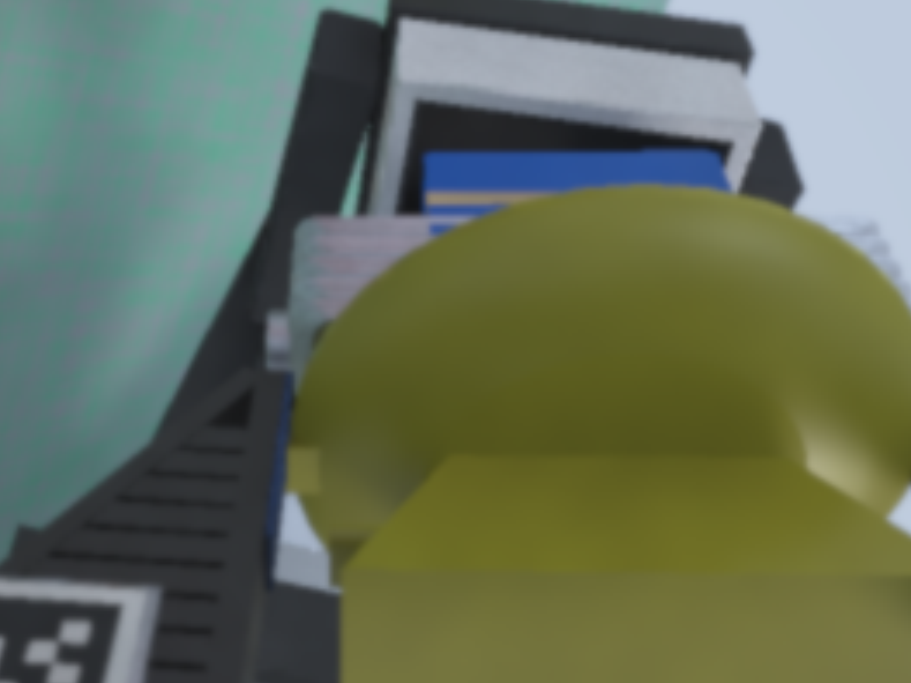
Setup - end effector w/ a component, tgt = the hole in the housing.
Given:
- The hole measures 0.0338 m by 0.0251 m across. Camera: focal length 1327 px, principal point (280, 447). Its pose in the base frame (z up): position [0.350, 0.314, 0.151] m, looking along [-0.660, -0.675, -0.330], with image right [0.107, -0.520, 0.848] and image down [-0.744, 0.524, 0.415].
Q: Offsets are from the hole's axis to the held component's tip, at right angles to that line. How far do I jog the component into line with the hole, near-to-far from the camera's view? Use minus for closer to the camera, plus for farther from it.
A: +2.2 mm

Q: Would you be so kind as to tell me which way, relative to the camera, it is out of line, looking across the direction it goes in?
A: Toward the camera

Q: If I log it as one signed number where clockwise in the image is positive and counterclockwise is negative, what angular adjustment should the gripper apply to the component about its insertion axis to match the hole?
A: 7°

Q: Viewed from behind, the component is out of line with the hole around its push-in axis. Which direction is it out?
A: Counterclockwise

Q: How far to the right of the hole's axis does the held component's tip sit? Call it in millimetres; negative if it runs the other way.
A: 1.1

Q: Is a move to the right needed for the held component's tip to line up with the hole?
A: no

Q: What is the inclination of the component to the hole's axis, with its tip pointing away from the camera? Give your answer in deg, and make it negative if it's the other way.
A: -1

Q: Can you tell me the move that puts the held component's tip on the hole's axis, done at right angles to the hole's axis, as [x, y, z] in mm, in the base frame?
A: [-2.4, 0.1, -0.2]

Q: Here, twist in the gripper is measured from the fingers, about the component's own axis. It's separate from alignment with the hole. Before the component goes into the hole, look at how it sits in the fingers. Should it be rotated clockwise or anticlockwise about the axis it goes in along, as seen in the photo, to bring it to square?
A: It should be rotated clockwise.

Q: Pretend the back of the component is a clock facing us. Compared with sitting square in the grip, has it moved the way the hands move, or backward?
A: It has moved backward, 2°.

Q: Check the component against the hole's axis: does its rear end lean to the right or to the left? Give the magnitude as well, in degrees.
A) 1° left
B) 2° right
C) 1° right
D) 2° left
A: B

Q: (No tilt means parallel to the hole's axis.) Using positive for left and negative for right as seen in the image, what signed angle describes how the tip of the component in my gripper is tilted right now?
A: 2°

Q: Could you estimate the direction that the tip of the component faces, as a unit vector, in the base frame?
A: [0.00, -0.88, -0.48]

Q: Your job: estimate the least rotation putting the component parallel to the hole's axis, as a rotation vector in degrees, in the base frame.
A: [-2, 0, 0]

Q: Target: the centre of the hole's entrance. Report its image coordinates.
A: (546, 224)

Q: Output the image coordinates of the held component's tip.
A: (557, 235)

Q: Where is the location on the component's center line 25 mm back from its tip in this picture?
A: (585, 373)

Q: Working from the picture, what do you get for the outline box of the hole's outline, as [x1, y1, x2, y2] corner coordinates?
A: [387, 108, 723, 330]

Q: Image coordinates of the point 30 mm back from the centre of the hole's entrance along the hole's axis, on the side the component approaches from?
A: (565, 383)

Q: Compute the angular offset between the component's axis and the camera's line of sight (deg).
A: 33

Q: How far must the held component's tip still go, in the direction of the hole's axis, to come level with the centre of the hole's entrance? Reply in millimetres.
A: 6.2 mm

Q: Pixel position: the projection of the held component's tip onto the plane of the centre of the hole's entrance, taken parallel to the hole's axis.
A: (553, 207)

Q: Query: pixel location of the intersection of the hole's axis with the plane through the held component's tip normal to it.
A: (549, 253)

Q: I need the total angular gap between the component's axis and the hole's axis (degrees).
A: 3
